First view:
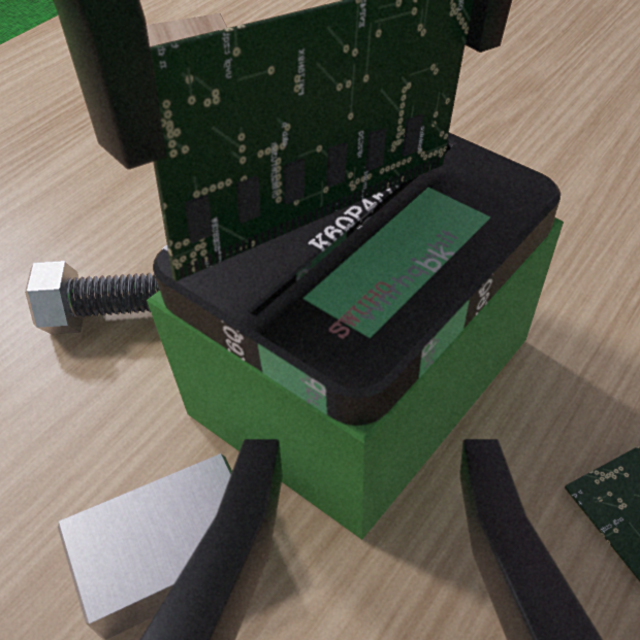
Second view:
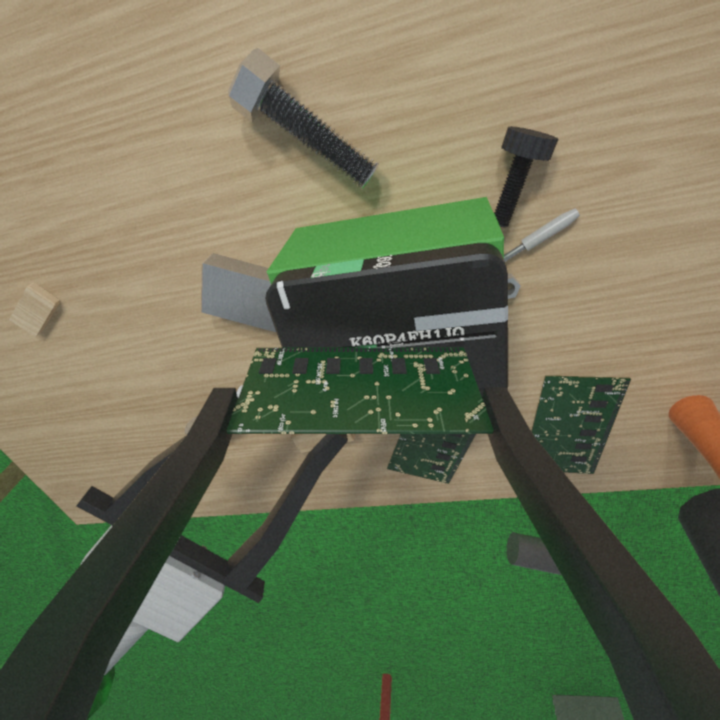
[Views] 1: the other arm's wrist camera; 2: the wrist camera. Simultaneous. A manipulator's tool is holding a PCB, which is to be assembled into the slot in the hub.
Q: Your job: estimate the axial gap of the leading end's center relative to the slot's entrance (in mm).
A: 7.2
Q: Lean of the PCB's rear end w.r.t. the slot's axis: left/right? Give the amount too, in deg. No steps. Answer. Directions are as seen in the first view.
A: 4° right
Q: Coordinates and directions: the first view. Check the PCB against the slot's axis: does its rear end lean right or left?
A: Right
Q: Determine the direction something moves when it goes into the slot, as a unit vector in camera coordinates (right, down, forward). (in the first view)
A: [-0.02, 0.58, 0.82]
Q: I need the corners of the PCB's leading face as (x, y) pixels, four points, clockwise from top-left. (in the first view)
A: (181, 275), (433, 165), (437, 168), (184, 278)
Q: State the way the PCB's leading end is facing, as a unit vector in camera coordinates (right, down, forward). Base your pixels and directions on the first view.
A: [-0.09, 0.65, 0.76]
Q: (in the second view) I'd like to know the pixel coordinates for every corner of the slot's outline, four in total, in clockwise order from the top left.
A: (298, 352), (490, 332), (490, 336), (299, 355)
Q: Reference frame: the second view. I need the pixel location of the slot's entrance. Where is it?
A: (390, 344)
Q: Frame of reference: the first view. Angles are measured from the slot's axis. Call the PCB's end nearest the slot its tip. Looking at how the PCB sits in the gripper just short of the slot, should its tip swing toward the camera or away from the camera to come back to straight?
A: Its tip should swing 5° away from the camera.
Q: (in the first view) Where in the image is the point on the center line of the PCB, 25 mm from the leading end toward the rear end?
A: (327, 131)
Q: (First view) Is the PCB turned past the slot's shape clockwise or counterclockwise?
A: clockwise
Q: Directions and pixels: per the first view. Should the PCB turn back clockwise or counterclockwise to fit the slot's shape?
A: counterclockwise
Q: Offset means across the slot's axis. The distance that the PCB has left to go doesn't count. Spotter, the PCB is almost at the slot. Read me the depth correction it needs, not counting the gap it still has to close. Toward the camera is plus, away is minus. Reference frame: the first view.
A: -7.5 mm
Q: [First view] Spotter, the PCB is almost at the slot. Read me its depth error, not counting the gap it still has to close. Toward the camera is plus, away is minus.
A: +7.5 mm
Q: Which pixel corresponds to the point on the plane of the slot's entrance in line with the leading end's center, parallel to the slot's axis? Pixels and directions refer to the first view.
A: (324, 235)
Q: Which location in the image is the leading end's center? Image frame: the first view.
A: (323, 215)
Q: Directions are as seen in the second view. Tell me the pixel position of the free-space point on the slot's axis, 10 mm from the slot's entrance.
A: (389, 357)
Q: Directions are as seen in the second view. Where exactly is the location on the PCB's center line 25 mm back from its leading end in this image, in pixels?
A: (360, 381)
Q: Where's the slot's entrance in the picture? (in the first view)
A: (363, 218)
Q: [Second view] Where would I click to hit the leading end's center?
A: (360, 348)
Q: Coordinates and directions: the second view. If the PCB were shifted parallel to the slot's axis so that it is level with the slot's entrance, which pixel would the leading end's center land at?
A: (361, 340)
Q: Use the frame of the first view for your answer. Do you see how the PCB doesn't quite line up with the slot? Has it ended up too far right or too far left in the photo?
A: It's ended up too far left.
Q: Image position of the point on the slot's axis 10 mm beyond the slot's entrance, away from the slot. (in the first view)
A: (364, 190)
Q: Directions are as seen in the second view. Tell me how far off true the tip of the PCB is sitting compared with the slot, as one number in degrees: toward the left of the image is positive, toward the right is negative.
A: 6°
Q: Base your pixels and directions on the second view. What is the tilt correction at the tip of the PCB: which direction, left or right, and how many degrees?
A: Right, 6°
